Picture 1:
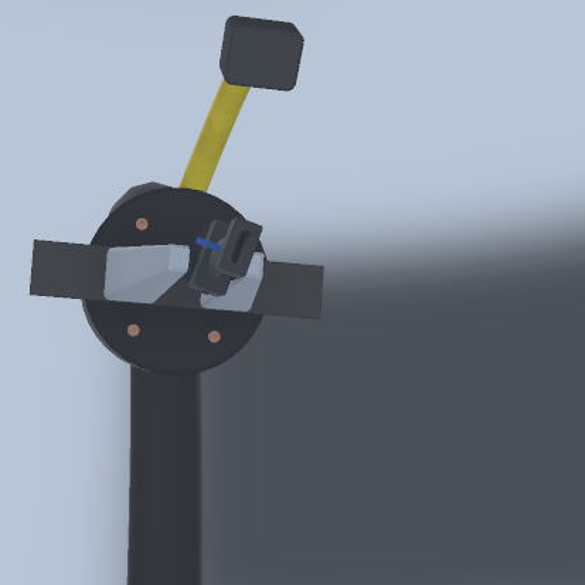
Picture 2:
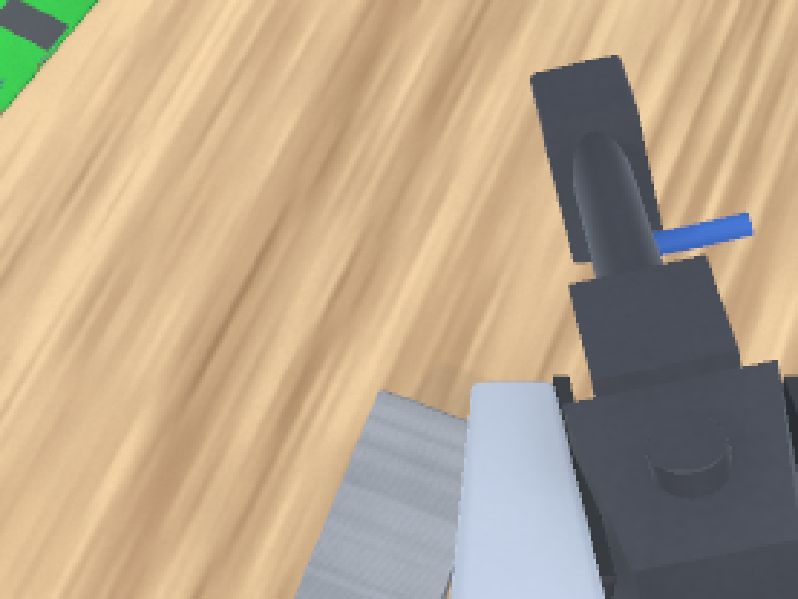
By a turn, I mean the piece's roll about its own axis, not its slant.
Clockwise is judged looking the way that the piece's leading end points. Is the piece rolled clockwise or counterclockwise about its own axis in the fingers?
Counterclockwise
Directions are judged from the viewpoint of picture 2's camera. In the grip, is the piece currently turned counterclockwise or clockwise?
Counterclockwise
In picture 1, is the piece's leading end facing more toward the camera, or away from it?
Toward
